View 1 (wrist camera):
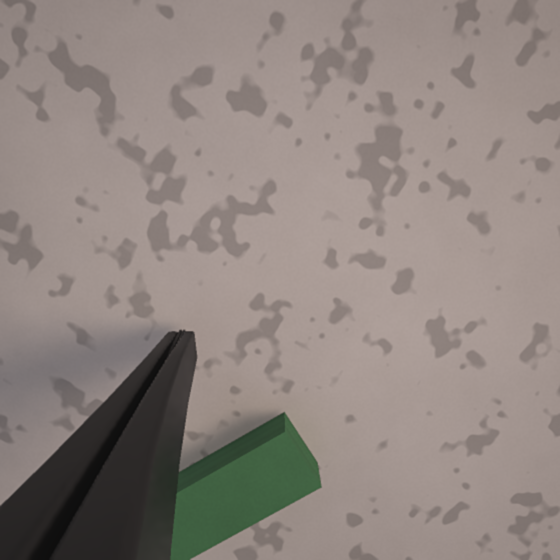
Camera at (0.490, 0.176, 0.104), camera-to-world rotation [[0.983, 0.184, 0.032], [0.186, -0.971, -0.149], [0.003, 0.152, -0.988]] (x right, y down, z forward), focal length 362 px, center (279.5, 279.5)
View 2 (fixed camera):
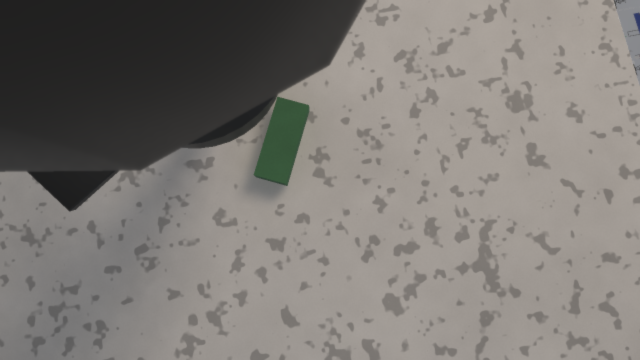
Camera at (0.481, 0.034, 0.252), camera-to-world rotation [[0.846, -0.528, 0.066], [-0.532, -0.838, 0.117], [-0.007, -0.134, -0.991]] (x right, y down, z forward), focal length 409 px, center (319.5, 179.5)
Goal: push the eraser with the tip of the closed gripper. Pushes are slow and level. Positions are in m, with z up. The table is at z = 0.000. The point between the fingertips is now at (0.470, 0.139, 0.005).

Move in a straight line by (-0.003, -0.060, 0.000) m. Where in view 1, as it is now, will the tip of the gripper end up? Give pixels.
(145, 524)

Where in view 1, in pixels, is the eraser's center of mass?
(230, 488)

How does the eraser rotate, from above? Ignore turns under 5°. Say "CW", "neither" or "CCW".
CCW
